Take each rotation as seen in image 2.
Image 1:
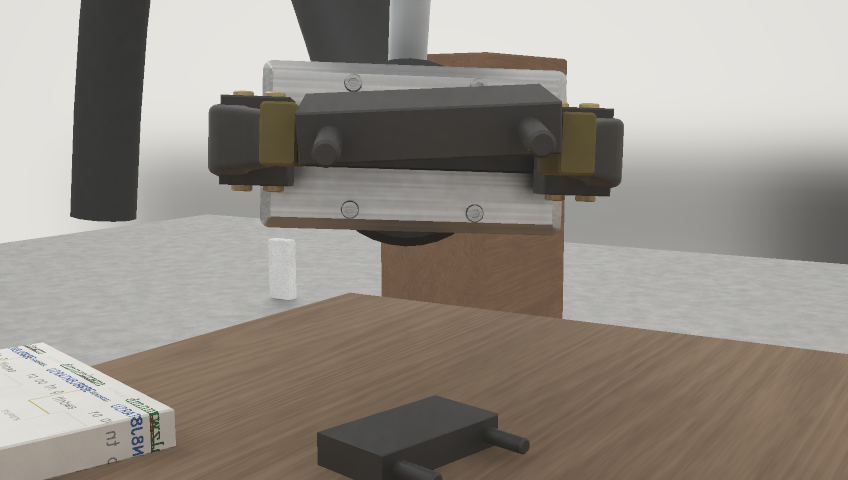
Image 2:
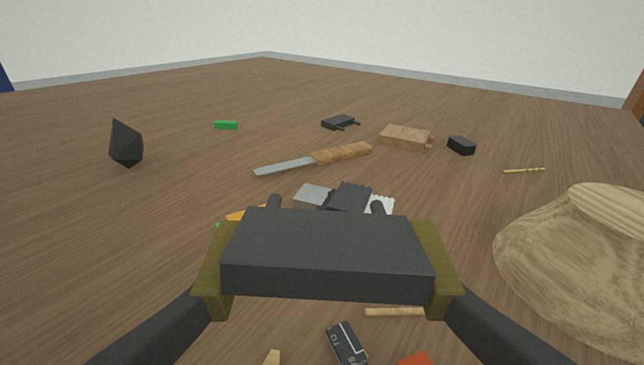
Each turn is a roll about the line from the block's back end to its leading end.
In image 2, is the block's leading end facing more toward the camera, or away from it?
Away

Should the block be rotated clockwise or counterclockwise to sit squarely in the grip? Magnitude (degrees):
4° counterclockwise

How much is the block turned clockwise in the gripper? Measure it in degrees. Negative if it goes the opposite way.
4
